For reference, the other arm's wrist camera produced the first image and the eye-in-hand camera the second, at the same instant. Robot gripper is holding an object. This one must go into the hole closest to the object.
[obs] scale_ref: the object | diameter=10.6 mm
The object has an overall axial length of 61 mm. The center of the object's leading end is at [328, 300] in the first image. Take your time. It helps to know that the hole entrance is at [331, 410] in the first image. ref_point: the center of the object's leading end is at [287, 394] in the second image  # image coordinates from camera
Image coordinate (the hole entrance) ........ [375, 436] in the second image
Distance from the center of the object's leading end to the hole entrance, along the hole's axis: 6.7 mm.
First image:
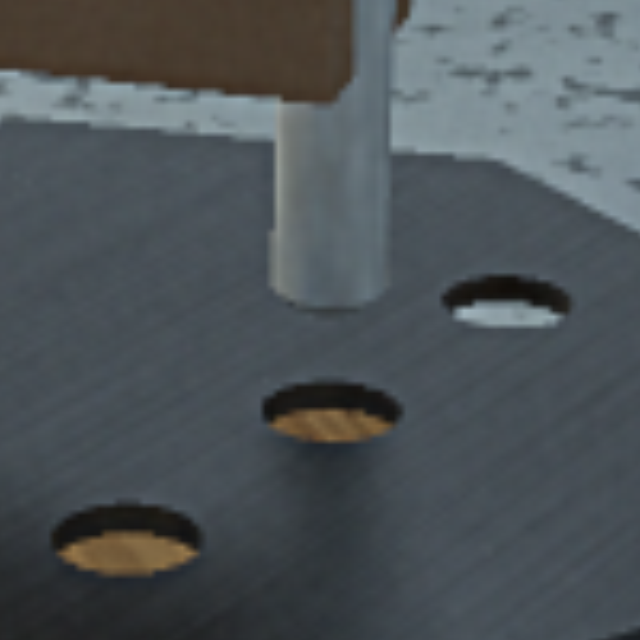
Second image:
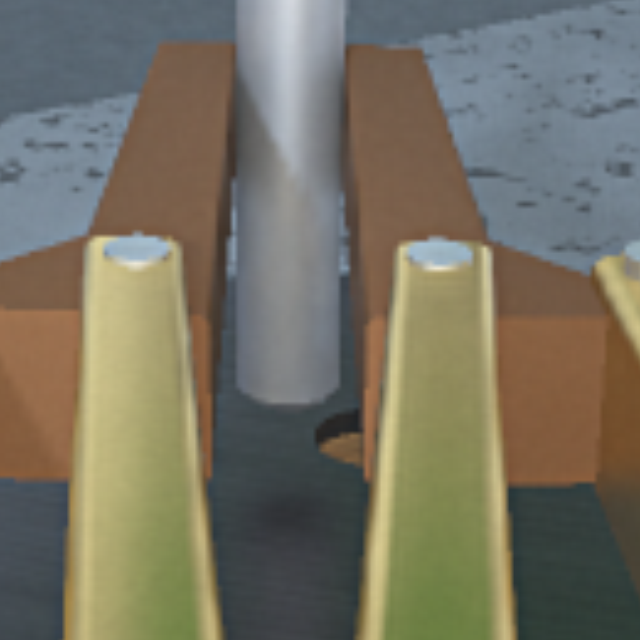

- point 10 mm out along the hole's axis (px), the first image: [334, 310]
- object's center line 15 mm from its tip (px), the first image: [332, 148]
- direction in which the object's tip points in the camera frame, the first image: [-0.01, 0.86, 0.52]
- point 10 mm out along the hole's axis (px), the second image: [377, 353]
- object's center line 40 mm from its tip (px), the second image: [290, 22]
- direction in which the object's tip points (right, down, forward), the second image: [-0.05, 0.98, 0.20]
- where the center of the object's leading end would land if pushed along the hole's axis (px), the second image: [288, 451]
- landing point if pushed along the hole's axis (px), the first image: [327, 366]
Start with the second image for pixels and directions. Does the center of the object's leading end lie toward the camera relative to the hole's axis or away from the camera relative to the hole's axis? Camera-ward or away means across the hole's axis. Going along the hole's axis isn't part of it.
toward
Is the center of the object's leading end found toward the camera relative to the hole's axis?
yes
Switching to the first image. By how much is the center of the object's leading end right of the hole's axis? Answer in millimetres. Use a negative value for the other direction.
-0.6
